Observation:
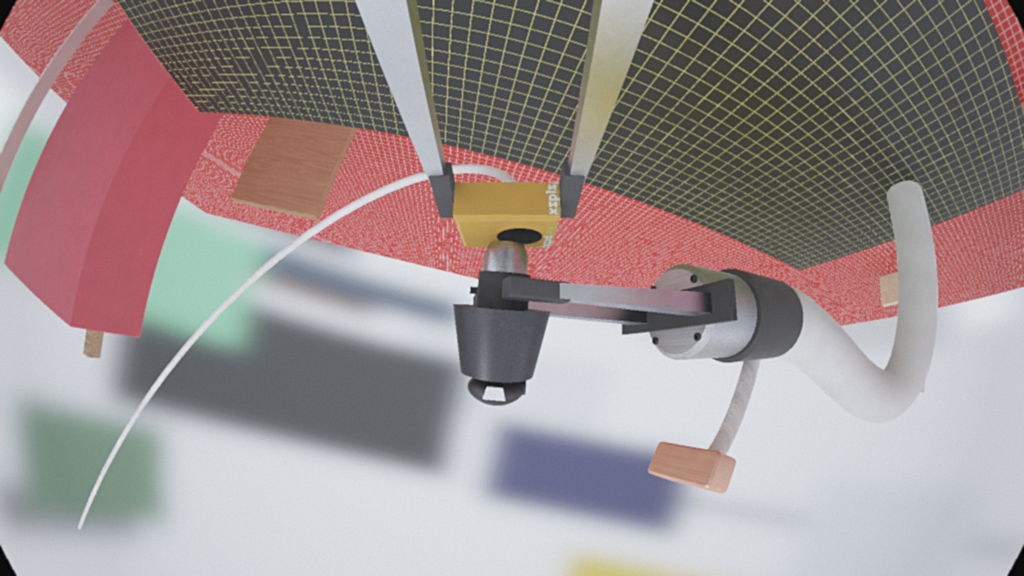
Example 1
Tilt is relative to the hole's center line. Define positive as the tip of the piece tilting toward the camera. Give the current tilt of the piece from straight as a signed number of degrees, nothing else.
11.8
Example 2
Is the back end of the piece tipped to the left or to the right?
left
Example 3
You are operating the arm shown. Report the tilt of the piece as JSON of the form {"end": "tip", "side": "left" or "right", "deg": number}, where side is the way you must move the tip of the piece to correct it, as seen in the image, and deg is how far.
{"end": "tip", "side": "left", "deg": 4.4}
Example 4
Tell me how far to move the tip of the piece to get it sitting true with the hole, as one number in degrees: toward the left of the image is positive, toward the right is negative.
4.4°
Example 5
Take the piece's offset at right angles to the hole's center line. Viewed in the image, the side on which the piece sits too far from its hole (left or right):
Left
